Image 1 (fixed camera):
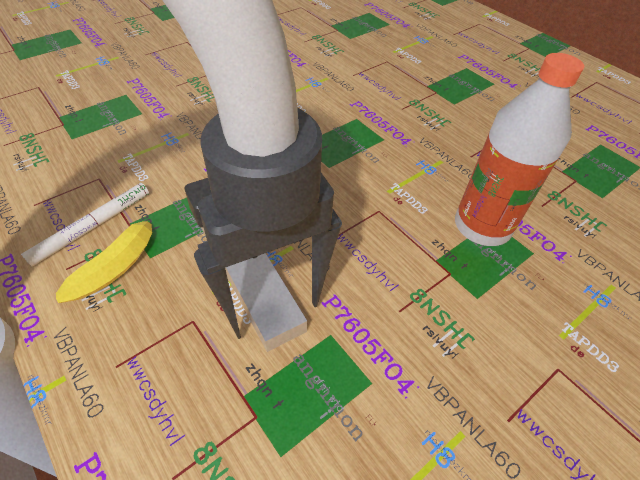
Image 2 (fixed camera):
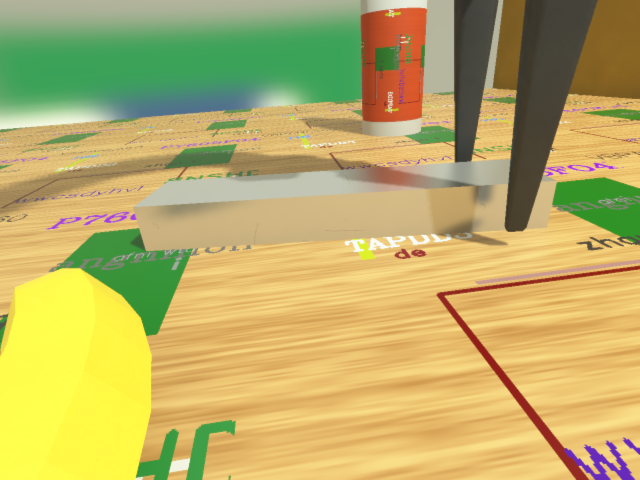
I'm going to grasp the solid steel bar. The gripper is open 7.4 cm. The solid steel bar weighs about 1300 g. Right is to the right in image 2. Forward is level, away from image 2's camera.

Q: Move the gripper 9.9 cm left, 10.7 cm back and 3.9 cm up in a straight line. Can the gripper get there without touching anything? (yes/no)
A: no
